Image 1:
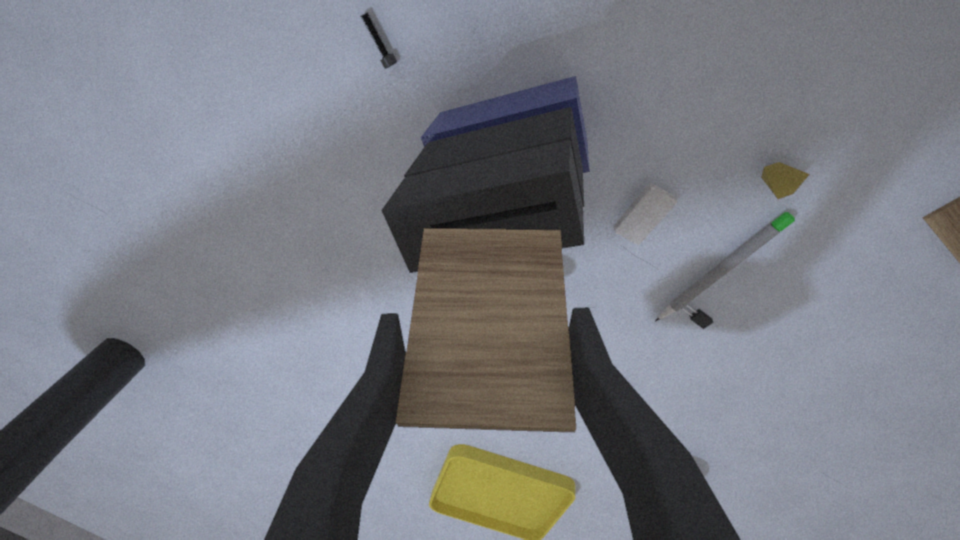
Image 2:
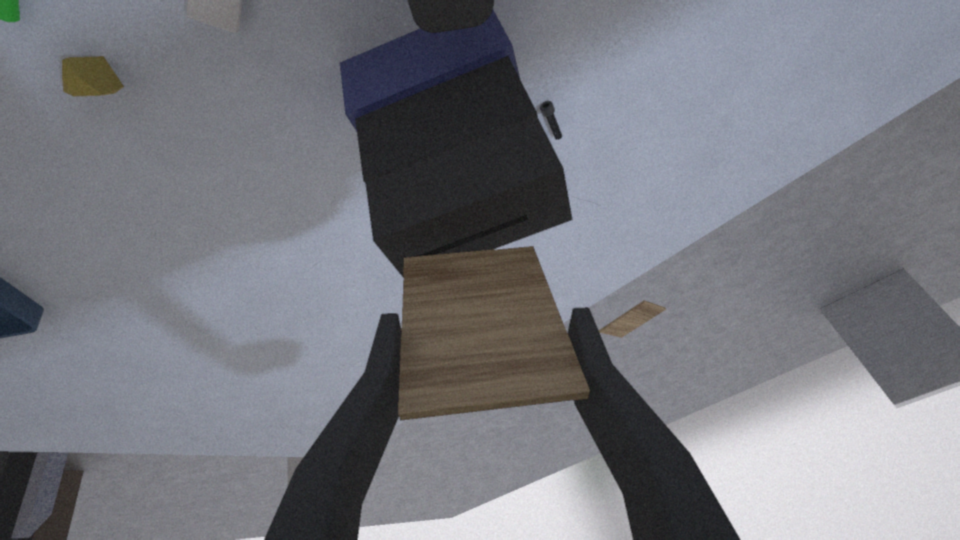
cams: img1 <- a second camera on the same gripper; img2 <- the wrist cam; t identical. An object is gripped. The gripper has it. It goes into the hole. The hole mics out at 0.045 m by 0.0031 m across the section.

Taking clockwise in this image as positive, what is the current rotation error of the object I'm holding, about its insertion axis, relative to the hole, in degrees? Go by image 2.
+17.3°
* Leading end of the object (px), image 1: (491,231)
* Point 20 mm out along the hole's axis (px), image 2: (481,284)
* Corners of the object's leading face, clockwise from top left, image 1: (424,228), (560,230), (559,235), (425,233)
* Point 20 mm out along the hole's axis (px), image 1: (482,248)
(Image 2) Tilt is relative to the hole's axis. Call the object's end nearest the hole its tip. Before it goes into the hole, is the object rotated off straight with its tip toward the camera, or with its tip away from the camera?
It's rotated with its tip away from the camera.
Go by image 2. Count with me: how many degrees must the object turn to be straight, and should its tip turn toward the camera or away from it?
19.5 degrees, toward the camera.
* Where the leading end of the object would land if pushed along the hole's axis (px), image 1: (494,220)
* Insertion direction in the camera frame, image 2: [-0.23, -0.79, 0.57]
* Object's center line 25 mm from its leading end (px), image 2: (477,300)
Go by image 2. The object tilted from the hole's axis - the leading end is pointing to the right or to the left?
Right
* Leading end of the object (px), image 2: (469,254)
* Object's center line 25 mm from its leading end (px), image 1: (489,295)
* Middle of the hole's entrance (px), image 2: (468,239)
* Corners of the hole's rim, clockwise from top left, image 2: (408,258), (526,214), (528,219), (412,263)
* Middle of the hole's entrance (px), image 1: (491,217)
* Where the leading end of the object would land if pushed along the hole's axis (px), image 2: (464,238)
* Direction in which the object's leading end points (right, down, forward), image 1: [0.04, -0.81, 0.59]
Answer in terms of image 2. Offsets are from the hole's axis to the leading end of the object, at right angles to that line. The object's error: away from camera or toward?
Toward the camera.
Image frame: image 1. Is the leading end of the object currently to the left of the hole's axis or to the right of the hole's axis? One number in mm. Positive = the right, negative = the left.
1.5
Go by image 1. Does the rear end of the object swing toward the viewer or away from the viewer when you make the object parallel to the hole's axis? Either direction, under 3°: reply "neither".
Toward
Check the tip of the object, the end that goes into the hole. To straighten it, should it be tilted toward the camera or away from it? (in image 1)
Away from it
